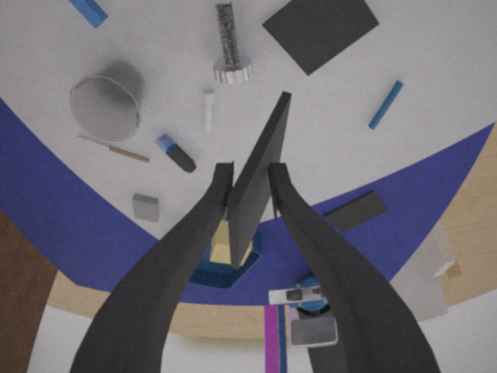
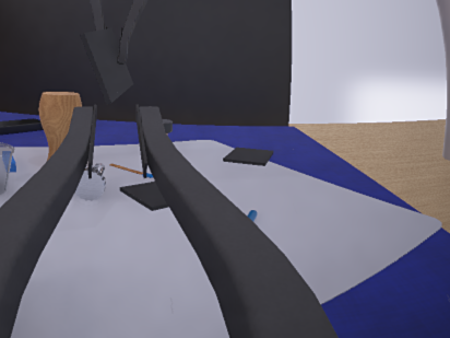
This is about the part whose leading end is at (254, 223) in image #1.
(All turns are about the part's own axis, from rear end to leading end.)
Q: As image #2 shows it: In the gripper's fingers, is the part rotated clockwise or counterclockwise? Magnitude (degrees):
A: counterclockwise, 22.2°

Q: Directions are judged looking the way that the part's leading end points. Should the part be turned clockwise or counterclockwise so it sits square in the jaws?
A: counterclockwise

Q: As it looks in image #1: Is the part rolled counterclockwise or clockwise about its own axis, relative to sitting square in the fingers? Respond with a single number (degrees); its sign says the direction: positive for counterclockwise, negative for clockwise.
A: -22.2
